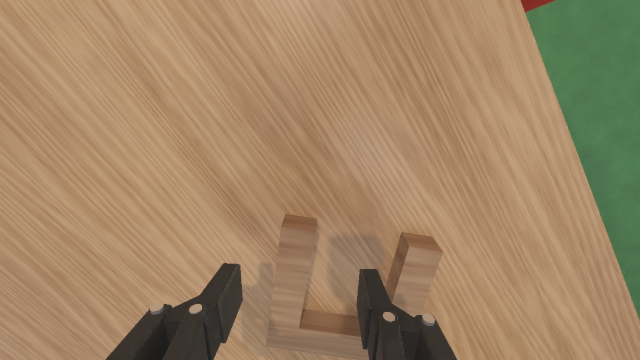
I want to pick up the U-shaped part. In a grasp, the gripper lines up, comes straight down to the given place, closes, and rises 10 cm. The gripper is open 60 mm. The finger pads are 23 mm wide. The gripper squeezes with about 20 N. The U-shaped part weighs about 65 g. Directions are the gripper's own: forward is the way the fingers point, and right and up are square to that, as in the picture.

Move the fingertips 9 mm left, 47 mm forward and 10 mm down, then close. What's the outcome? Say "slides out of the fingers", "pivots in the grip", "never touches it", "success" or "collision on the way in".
success
